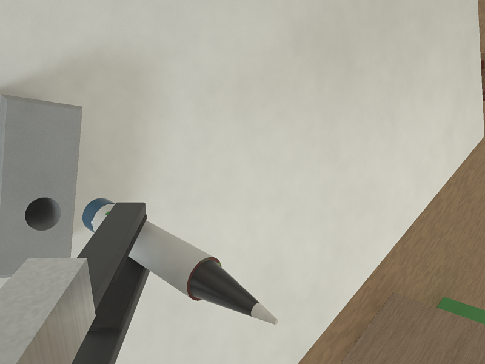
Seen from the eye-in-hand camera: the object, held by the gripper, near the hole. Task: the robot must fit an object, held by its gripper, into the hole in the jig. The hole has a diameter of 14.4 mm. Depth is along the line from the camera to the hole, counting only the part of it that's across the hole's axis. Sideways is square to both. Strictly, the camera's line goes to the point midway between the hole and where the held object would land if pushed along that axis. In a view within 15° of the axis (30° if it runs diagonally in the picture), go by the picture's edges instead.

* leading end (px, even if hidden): (97, 213)
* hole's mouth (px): (43, 214)
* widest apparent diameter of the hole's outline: 37 px
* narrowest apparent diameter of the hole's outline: 32 px
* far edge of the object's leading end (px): (108, 219)
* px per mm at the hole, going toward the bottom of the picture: 2.5
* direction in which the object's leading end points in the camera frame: [-0.72, -0.25, 0.65]
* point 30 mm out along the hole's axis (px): (69, 229)
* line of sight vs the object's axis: 34°
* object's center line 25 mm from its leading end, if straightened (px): (128, 227)
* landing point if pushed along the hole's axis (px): (67, 200)

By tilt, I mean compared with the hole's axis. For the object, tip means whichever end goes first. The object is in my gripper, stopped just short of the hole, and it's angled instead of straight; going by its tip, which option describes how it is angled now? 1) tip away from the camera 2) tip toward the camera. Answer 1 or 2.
2

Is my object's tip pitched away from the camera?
No.

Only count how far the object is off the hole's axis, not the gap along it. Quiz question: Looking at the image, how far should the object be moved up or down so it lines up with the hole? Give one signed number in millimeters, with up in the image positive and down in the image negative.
-10 mm

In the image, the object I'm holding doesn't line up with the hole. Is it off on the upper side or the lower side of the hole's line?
upper

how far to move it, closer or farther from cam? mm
closer, 6 mm
